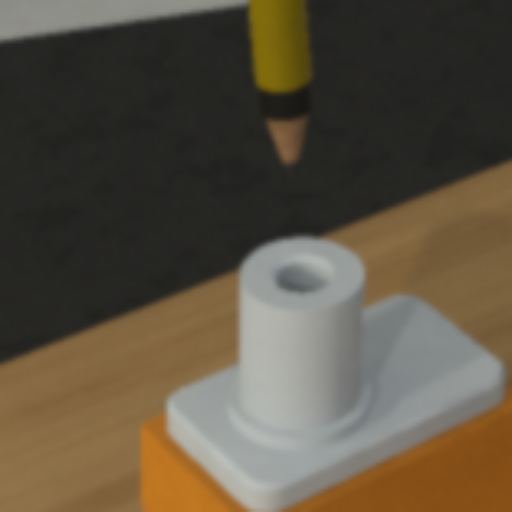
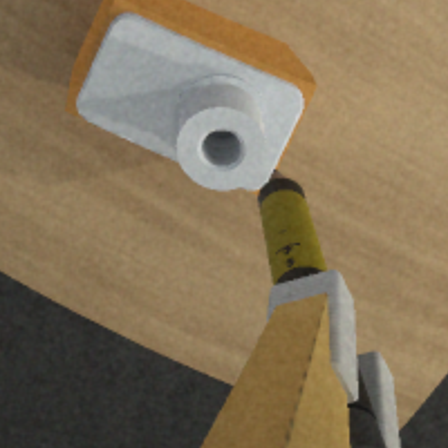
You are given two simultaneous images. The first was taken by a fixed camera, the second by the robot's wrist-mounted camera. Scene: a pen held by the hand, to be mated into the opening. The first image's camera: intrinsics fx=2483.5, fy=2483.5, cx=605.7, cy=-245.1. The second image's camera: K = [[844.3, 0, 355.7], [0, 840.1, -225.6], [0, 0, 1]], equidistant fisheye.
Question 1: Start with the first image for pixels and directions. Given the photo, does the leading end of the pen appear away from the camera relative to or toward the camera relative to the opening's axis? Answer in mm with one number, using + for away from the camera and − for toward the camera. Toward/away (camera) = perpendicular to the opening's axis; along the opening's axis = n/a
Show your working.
The first image: leading end at (292, 175), opening at (302, 273)
The second image: leading end at (275, 171), opening at (221, 149)
Let g be the gap along the axis, d the offset away from the first image's camera, and s the offset to the right in the first image
s ≈ -2.1 mm
In the first image it looks 16.2 mm out along the axis: 0.82 g + 0.58 d = 16.2
In the second image it looks 11.1 mm across the axis (right is positive): -0.86 d - 0.52 s = 11.1
Solving: g = 28.0 mm, d = -11.6 mm
=> -11.6

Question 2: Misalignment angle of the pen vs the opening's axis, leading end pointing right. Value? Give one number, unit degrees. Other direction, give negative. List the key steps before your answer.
Leading end at (292, 175)
30 mm back along its center line: (278, 18)
If it were straight, that would be at (294, 19)
The difference has a component of 16.7 px left
At about 6.15 px/mm, that's 16.7 / 6.15 = 2.7 mm
Its tail end leans asin(2.7 / 30) = 5° that way, so its leading end points right
=> 5
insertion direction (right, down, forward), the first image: [-0.07, 0.92, 0.39]
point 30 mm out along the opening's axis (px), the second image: (221, 192)
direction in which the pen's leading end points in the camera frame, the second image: [-0.18, 0.04, 0.98]
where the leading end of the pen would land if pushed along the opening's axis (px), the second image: (267, 133)
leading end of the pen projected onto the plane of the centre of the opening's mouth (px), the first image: (289, 313)
